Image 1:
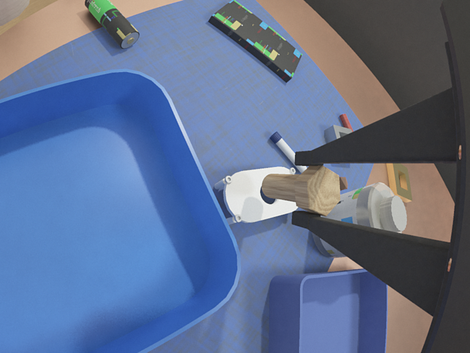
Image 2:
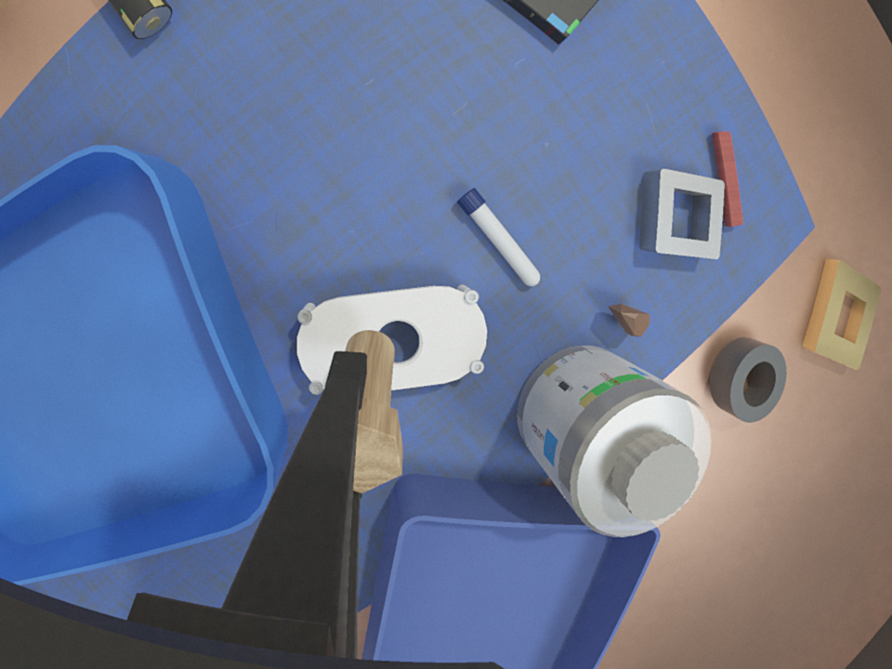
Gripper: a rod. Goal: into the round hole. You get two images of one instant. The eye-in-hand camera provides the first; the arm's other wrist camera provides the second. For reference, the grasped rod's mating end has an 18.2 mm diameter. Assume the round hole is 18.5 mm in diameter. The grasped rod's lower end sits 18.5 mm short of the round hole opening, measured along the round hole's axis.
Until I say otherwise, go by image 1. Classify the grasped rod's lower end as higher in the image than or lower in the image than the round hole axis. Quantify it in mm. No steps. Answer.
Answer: higher, 4.7 mm

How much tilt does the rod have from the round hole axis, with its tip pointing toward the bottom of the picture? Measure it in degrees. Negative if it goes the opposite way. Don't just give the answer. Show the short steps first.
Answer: Tip at [272, 185]
50 mm back along its center line: [317, 190]
If it were straight, that would be at [320, 164]
The difference has a component of 22.8 px toward the bottom of the picture
At about 1.68 px/mm, that's 22.8 / 1.68 = 13.6 mm
Its back end leans asin(13.6 / 50) = 16° that way, so its tip points toward the top of the picture
=> -16

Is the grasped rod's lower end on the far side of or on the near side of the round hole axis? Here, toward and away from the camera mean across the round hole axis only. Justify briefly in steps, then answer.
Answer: Image 1: tip at [272, 185], round hole at [269, 193]
Image 2: tip at [370, 351], round hole at [398, 343]
Let g be the gap along the axis, d the offset away from image 1's camera, and s the offset downward in image 1
s ≈ -4.7 mm
In image 1 it looks 3.5 mm out along the axis: 0.64 g + 0.77 d + 0.01 s = 3.5
In image 2 it looks -10.7 mm across the axis (right is positive): 1.0 d = -10.7
Solving: g = 18.4 mm, d = -10.7 mm
=> near side

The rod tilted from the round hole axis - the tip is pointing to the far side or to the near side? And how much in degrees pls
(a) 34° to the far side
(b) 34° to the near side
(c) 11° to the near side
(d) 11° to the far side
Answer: d
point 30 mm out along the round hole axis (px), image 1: [293, 183]
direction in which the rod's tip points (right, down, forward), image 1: [-0.41, -0.03, 0.91]
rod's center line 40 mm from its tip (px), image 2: [359, 421]
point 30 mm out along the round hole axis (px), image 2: [403, 362]
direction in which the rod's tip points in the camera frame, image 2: [-0.03, -0.51, 0.86]
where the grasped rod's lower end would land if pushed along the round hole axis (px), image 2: [369, 339]
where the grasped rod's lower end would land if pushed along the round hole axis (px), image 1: [258, 191]

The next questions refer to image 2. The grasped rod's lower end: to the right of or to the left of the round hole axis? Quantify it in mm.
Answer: left, 11.6 mm

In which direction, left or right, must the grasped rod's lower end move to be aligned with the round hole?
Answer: right
